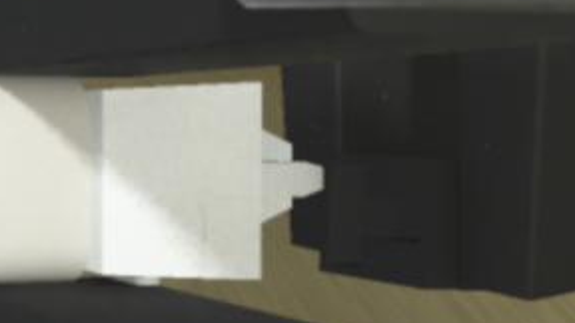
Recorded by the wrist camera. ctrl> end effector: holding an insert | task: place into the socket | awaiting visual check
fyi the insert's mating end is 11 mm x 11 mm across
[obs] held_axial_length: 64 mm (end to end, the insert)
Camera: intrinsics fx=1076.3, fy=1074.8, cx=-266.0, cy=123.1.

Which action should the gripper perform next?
Tilt the insert's tail end 3° up in the image and 6° toward the camera, pivoting on its leading end. Shift the insert 4.4 mm down in the image. Then guide it straight in.
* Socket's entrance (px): [372, 217]
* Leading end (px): [299, 176]
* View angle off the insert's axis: 51°
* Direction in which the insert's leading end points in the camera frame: [0.98, 0.00, 0.20]
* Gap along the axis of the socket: 10.6 mm
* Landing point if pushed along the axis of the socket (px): [371, 179]
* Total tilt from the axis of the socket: 6°
